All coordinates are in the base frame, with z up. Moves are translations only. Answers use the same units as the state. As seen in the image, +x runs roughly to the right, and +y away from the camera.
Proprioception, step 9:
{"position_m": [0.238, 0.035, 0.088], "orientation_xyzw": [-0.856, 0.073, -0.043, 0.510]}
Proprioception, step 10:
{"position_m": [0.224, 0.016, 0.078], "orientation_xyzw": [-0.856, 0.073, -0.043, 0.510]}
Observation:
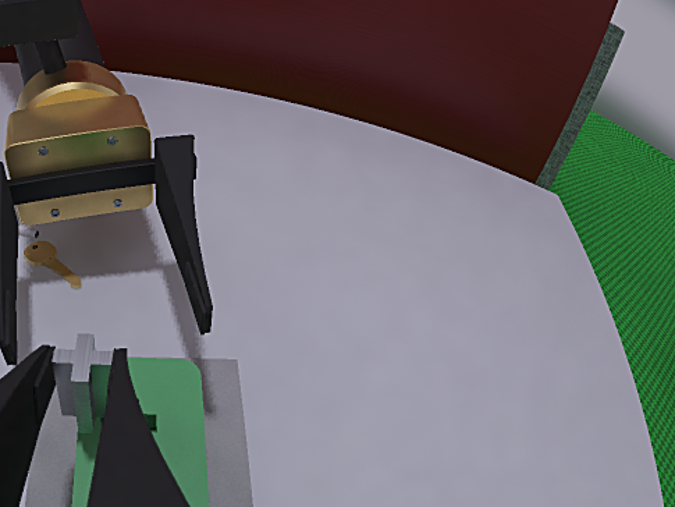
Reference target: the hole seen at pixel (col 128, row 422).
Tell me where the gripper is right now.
[0.224, 0.016, 0.078]
